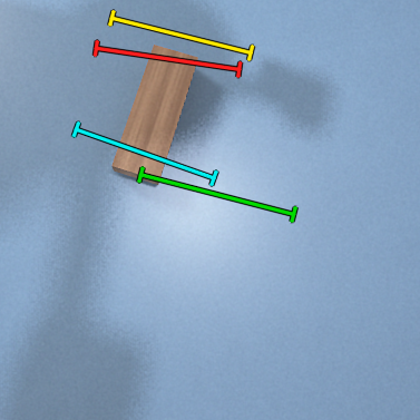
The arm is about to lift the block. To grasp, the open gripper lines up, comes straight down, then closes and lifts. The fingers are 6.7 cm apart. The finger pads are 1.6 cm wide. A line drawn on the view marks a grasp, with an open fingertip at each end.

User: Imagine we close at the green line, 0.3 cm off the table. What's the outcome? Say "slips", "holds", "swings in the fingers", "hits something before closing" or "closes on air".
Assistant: hits something before closing
